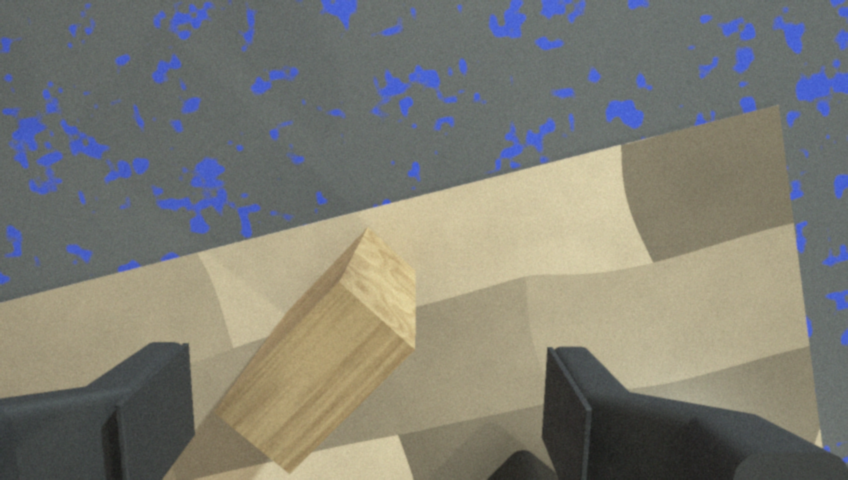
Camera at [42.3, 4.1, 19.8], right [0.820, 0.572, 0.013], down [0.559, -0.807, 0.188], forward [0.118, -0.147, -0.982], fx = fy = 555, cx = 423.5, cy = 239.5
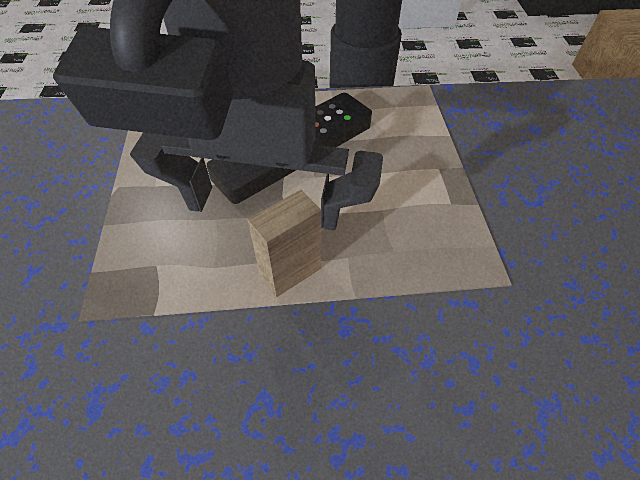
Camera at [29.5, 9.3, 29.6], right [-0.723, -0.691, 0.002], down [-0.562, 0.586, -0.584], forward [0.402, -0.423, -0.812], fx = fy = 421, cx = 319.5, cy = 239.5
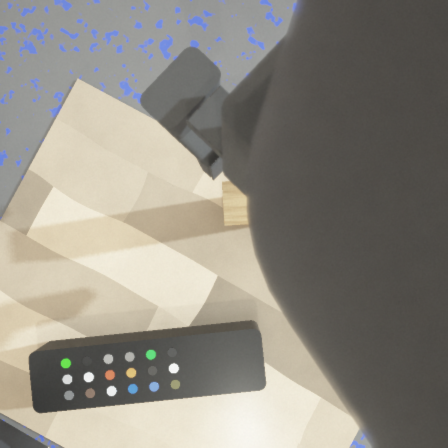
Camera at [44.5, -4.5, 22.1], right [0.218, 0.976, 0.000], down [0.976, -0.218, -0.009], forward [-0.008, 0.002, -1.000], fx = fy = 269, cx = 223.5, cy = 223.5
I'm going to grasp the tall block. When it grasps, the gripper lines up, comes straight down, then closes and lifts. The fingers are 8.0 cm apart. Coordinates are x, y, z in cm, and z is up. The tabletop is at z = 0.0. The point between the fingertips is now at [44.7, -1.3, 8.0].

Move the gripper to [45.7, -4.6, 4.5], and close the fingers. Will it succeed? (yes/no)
no

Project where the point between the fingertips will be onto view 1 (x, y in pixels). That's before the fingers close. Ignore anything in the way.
[343, 439]

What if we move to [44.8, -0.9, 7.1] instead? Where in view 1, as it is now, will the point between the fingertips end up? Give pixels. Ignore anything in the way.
[383, 362]

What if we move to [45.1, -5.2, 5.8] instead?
[310, 469]

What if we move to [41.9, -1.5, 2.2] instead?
[306, 269]

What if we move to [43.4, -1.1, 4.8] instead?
[345, 309]

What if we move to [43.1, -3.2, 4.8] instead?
[293, 359]

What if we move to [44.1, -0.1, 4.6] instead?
[386, 292]

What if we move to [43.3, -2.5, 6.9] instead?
[296, 377]
